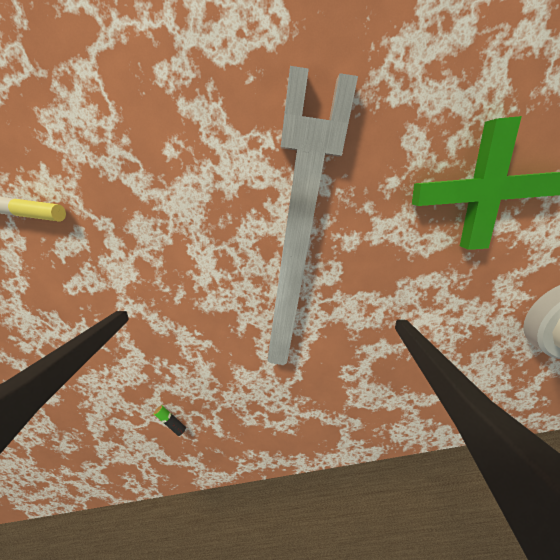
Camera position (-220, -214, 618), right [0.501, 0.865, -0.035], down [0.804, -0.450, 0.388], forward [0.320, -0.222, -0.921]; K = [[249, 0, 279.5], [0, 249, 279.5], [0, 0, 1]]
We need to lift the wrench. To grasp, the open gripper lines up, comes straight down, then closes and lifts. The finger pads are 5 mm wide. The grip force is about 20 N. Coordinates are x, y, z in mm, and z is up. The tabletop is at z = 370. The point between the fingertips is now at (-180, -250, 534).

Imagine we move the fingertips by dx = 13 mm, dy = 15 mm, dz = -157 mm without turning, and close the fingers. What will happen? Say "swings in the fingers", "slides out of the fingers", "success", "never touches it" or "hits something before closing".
success

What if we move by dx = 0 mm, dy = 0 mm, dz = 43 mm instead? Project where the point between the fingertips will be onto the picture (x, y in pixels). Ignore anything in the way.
(239, 418)

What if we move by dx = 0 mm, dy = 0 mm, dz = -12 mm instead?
(263, 304)

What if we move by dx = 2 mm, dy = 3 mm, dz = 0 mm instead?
(269, 319)

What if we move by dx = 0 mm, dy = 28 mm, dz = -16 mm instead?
(318, 272)
